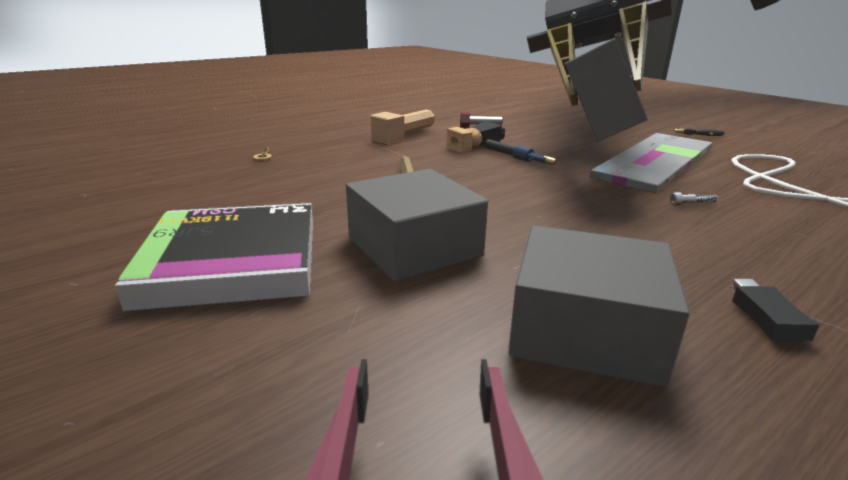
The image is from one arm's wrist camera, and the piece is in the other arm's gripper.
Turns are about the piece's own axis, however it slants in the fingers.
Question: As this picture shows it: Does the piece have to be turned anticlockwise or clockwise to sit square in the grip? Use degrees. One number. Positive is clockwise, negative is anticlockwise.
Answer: 13

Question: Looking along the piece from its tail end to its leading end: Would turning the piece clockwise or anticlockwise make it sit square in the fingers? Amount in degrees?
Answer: 13 degrees anticlockwise

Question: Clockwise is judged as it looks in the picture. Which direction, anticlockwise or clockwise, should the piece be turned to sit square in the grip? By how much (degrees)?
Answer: 13 degrees clockwise
